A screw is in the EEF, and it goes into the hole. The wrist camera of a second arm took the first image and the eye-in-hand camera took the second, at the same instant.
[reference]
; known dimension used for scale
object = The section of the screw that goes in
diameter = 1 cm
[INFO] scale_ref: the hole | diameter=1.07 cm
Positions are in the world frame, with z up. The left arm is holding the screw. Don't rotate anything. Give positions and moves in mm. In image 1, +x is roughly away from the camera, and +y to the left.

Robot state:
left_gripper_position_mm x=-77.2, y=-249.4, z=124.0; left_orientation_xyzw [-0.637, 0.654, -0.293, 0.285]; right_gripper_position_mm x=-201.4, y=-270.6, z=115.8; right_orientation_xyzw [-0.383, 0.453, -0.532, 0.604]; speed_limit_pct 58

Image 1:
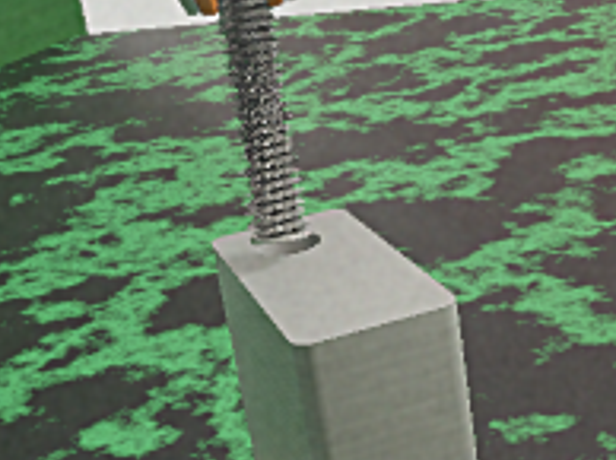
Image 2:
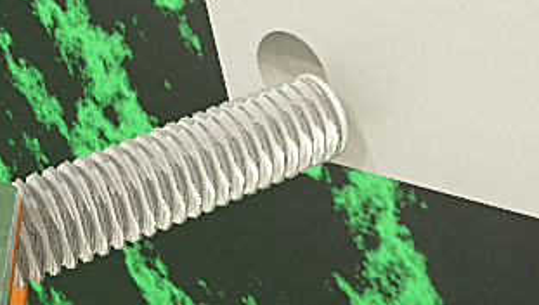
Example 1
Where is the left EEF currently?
x=-77.2, y=-249.4, z=124.0

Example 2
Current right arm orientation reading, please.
[-0.383, 0.453, -0.532, 0.604]

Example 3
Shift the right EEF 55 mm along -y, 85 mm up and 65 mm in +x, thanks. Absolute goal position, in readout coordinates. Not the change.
x=-136.4, y=-325.6, z=200.8
